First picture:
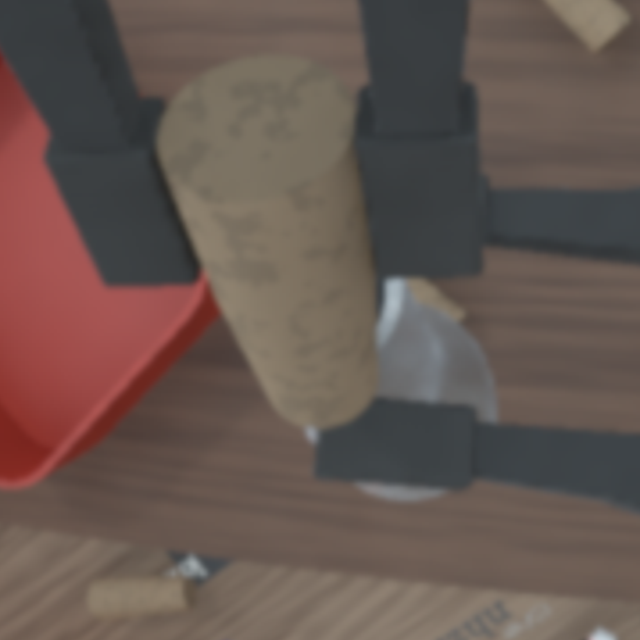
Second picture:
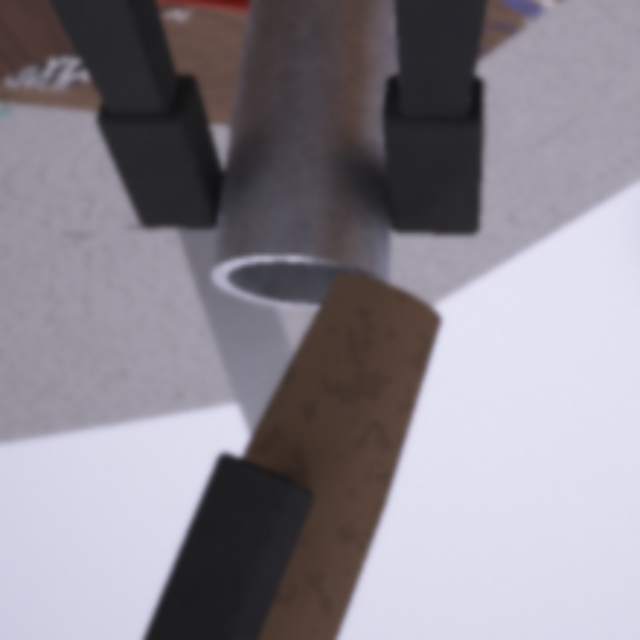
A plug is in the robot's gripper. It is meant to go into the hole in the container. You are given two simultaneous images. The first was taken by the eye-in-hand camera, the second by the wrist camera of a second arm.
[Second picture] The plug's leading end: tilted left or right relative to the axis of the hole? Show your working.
Leading end at x=387, y=300
20 mm back along its center line: x=320, y=465
If it were straight, that would be at x=380, y=478
The difference has a component of 60.1 px left
At about 9.28 px/mm, that's 60.1 / 9.28 = 6.5 mm
Its tail end leans asin(6.5 / 20) = 19° that way, so its leading end points right
Answer: Right
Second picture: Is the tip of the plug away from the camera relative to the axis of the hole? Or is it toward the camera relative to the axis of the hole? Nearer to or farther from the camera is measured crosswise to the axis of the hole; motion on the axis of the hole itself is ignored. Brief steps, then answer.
The second picture: leading end at x=387, y=300, hole at x=300, y=284
The first picture: leading end at x=322, y=378, hole at x=316, y=294
Let g be the gap along the axis, d the offset away from the second picture's camera, and s the offset to the right in the second picture
s ≈ 10.2 mm
In the second picture it looks 1.0 mm out along the axis: 0.96 g + 0.28 d - 0.01 s = 1.0
In the first picture it looks -5.4 mm across the axis (right is positive): -0.65 d - 0.76 s = -5.4
Solving: g = 2.2 mm, d = -3.6 mm
Answer: Toward
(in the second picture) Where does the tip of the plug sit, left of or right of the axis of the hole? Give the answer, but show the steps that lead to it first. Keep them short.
Leading end at x=387, y=300, hole at x=300, y=284
Gap along the axis ≈ 2.3 mm
Pushed straight in, it lands at x=388, y=281
Its miss has a component of 88.4 px right
Scale that way ≈ 8.67 px/mm
Offset = 88.4 / 8.67 = 10.2 mm
Answer: Right
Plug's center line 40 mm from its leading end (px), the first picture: x=260, y=144
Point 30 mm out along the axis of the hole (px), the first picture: x=248, y=208
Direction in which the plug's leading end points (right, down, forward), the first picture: [0.03, 0.58, 0.82]
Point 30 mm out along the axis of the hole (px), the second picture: x=283, y=544
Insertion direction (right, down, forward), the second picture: [0.02, -0.94, 0.35]
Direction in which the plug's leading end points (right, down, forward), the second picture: [0.34, -0.87, 0.36]
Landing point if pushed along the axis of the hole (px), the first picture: x=326, y=382
